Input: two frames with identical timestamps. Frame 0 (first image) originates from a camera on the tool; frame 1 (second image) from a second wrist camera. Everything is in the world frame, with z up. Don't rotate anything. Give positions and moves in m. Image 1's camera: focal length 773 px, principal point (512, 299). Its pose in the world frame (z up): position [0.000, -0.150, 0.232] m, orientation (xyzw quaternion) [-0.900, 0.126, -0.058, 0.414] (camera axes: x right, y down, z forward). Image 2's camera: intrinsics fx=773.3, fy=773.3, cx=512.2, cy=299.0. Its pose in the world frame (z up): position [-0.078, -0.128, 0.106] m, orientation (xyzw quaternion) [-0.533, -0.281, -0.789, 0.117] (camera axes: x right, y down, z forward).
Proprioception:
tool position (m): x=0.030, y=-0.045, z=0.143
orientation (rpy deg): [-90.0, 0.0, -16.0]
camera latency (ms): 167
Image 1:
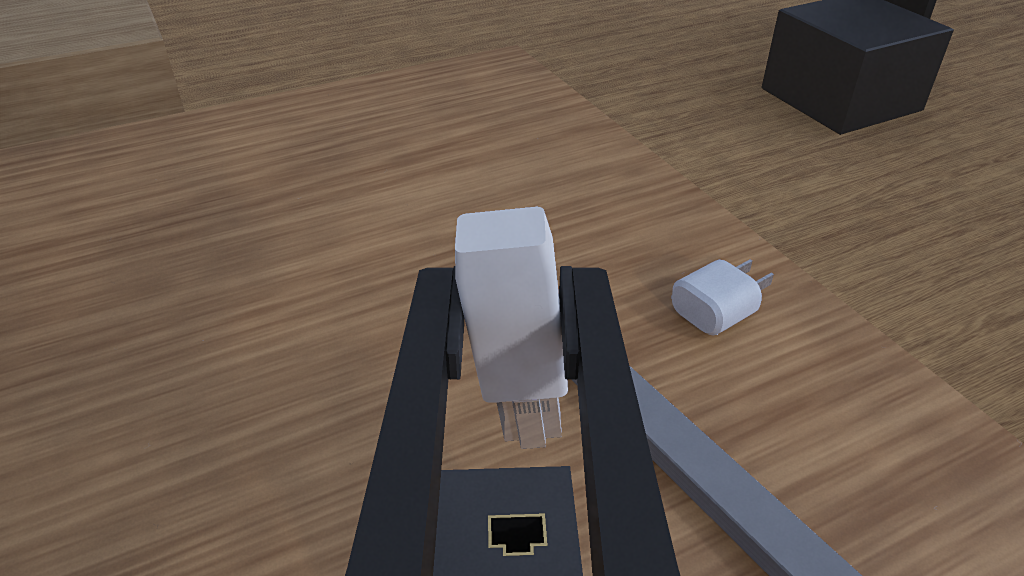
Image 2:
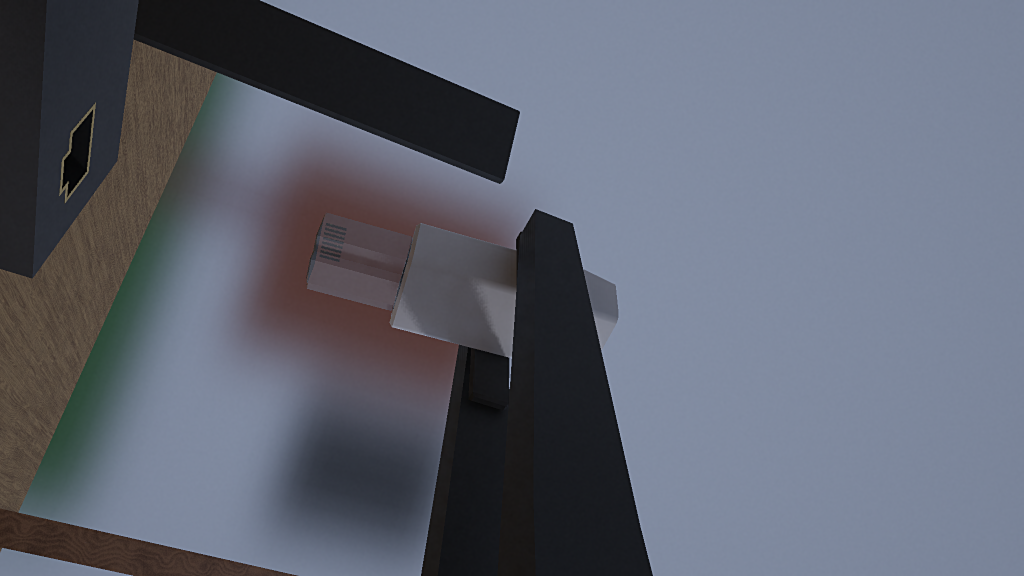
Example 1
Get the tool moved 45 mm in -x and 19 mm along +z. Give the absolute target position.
x=-0.015, y=-0.045, z=0.162

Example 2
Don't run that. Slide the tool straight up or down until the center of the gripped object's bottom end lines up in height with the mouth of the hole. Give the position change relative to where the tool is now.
x=0.000, y=0.000, z=-0.037
